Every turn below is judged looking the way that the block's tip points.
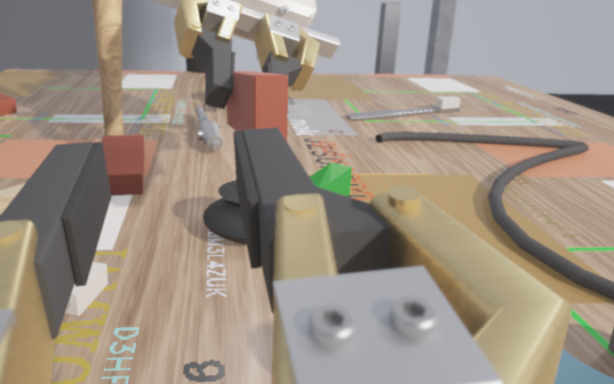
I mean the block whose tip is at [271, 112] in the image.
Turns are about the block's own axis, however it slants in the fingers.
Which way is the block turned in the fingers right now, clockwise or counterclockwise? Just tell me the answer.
clockwise
